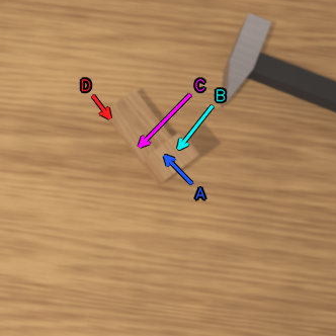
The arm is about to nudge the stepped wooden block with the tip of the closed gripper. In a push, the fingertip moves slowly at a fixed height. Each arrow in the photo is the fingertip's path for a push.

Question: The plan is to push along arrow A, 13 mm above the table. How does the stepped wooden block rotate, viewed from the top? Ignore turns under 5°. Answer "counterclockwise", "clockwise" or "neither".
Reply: neither
